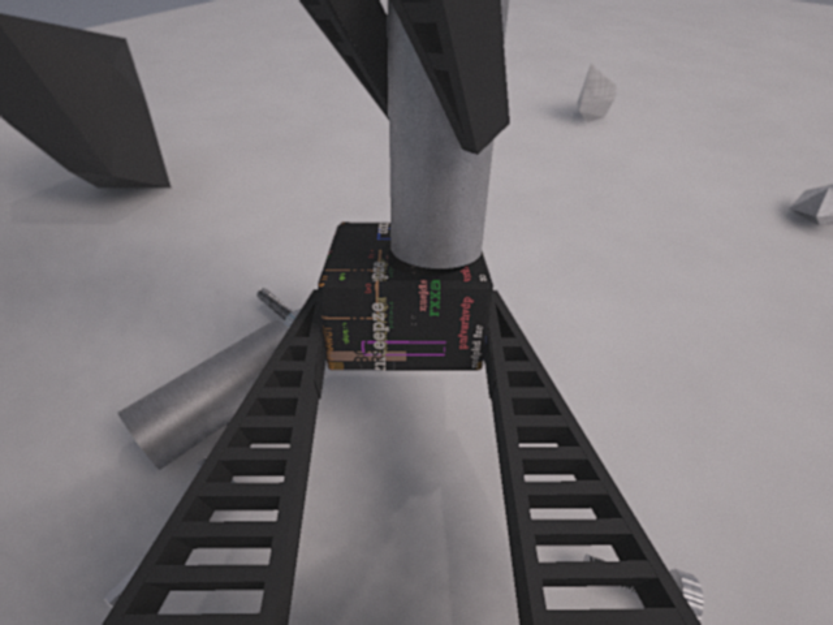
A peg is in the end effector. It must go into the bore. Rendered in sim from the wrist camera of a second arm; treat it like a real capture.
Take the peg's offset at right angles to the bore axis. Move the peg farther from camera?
Yes

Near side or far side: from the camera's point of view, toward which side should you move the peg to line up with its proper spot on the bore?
Far side

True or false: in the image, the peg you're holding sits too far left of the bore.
False

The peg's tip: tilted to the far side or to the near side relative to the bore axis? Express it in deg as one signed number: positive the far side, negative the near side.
0.0

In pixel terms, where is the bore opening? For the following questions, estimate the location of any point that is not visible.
(427, 253)

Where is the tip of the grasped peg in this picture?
(436, 246)

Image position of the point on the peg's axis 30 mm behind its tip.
(441, 129)

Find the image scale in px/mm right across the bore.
3.3

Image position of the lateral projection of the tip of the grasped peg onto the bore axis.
(427, 229)

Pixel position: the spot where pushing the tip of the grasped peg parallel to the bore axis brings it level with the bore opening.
(435, 271)
